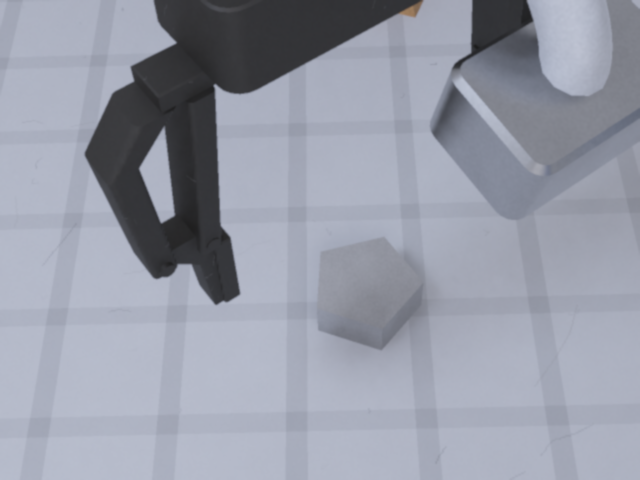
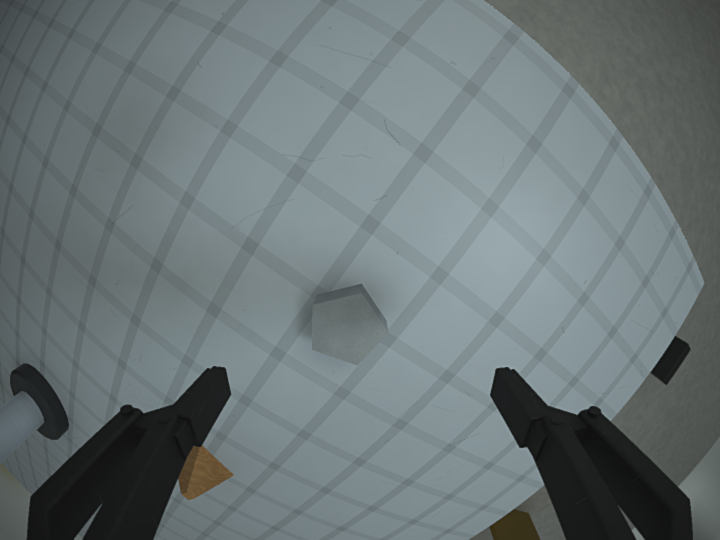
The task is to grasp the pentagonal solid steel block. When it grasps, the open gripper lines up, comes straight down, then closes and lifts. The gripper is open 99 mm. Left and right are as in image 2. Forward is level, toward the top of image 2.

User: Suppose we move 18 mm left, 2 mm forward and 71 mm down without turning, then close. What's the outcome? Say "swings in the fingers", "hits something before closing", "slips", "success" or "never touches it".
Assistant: success

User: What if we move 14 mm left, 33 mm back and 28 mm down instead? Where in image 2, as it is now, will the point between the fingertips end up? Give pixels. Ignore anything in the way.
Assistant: (331, 409)

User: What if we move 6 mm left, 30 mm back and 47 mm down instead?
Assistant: (349, 383)
